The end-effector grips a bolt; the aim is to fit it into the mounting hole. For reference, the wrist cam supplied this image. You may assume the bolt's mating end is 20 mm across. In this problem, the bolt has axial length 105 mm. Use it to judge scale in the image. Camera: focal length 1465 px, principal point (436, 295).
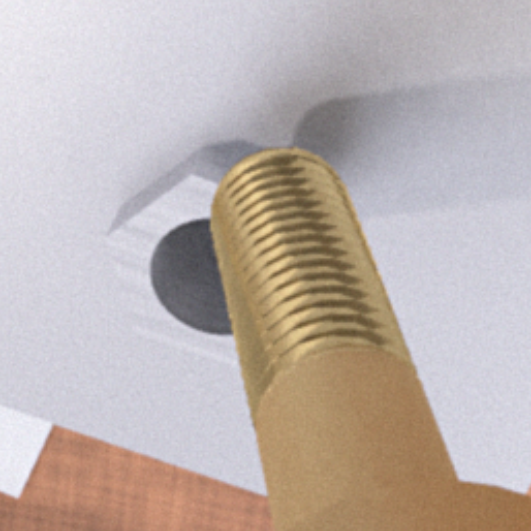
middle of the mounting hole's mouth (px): (218, 278)
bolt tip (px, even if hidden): (279, 208)
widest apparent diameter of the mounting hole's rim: 140 px
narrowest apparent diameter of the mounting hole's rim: 115 px
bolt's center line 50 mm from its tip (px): (338, 408)
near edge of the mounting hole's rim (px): (235, 221)
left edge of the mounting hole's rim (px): (151, 257)
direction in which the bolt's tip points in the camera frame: [-0.22, -0.50, 0.84]
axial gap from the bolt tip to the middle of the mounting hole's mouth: 3 mm
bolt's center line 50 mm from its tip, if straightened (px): (216, 425)
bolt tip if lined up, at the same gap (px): (215, 287)
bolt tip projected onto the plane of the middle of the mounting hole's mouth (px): (282, 199)
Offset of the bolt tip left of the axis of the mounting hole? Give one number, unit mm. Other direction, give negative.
-5
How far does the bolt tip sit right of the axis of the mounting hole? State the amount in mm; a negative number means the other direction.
5
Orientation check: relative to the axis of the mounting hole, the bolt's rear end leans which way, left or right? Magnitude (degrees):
right, 14.4°
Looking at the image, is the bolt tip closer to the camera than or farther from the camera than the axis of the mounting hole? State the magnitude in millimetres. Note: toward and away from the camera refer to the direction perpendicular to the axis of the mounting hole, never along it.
closer, 16 mm
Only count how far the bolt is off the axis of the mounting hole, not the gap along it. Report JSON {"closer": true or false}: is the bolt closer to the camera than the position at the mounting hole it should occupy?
{"closer": true}
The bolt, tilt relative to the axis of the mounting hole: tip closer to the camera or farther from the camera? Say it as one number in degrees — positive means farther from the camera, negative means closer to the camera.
6.7
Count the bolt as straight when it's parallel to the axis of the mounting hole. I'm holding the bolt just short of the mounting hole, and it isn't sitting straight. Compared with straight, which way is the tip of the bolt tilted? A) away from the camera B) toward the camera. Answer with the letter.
A
